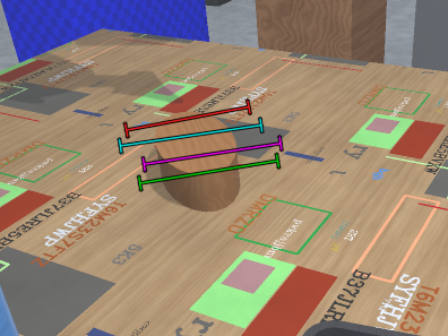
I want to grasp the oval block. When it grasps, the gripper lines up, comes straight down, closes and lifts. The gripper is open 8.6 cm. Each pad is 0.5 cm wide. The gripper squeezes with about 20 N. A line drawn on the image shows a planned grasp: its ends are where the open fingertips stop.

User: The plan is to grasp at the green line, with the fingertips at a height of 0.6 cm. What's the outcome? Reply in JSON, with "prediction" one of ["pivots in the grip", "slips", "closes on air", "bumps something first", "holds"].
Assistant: {"prediction": "holds"}
